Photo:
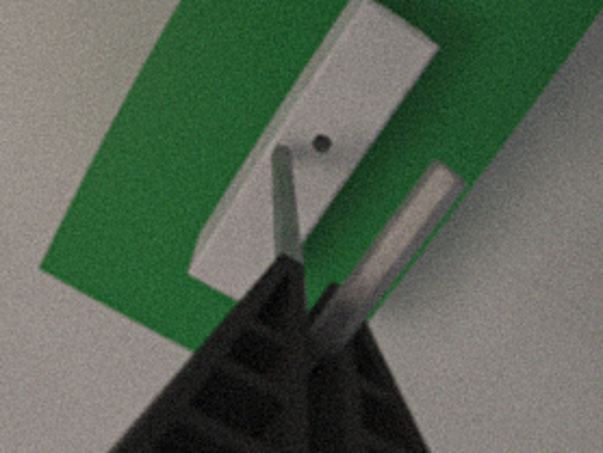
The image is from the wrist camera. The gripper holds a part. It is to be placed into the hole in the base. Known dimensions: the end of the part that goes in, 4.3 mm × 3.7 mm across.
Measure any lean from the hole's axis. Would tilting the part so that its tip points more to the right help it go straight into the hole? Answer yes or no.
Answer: yes
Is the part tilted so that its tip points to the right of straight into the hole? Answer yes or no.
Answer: no
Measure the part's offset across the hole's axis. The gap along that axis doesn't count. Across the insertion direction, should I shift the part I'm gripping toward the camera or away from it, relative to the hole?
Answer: I should shift it toward the camera.
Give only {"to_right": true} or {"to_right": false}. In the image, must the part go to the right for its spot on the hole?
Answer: {"to_right": true}
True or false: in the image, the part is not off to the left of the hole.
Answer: False
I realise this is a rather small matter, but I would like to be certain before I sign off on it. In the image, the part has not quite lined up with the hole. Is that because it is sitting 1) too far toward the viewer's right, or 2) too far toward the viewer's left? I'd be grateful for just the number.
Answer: 2
